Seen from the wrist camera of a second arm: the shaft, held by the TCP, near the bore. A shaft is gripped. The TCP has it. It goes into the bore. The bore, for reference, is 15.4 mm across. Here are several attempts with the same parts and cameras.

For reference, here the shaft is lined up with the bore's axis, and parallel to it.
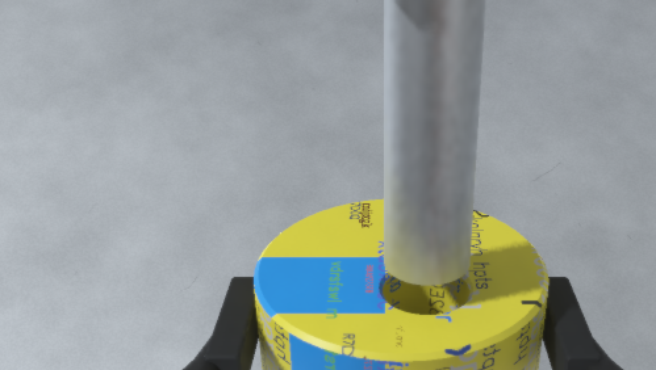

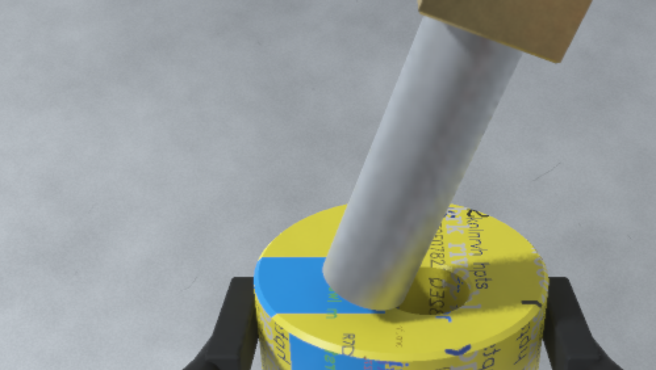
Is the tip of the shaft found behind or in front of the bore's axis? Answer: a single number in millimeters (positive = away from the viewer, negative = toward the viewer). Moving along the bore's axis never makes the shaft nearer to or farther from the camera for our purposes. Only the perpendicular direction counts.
-5.2

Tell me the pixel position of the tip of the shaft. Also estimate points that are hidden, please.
(364, 280)

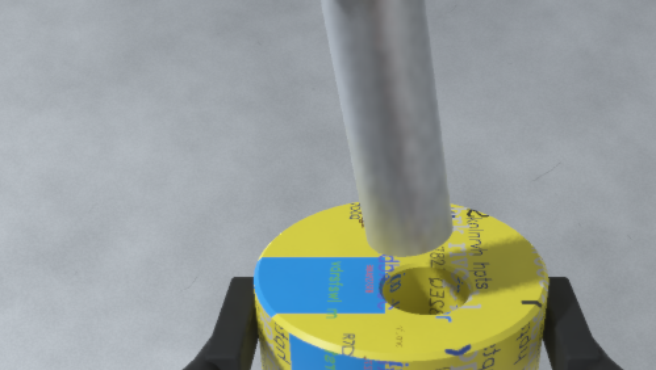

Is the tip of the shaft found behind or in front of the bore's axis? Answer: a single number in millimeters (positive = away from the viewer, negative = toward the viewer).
0.7

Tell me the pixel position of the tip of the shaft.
(409, 231)

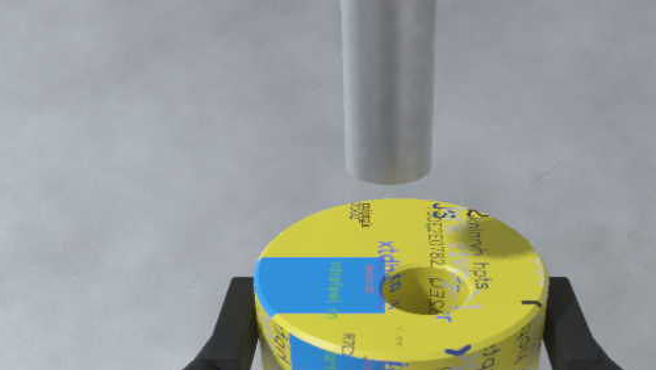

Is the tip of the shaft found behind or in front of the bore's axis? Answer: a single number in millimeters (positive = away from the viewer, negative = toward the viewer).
9.1

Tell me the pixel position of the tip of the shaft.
(388, 164)

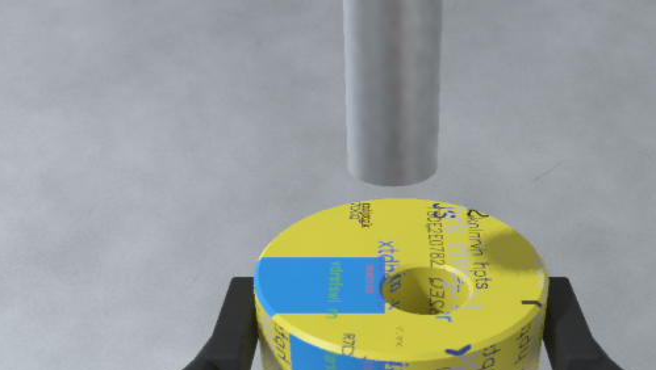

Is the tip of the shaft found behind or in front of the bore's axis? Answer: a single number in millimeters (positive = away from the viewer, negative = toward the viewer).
3.1

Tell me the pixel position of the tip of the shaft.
(392, 165)

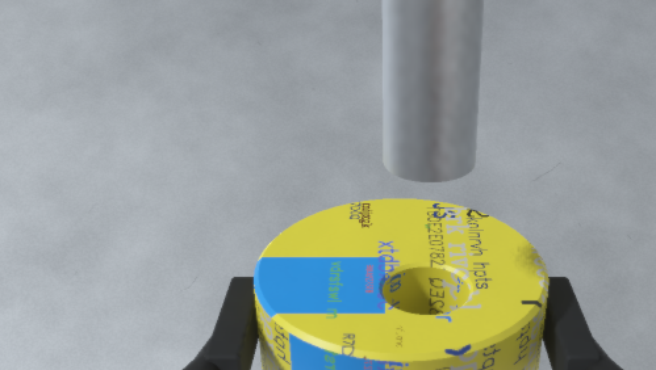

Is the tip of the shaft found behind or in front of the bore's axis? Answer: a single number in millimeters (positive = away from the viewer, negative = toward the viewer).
0.1

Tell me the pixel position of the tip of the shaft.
(429, 161)
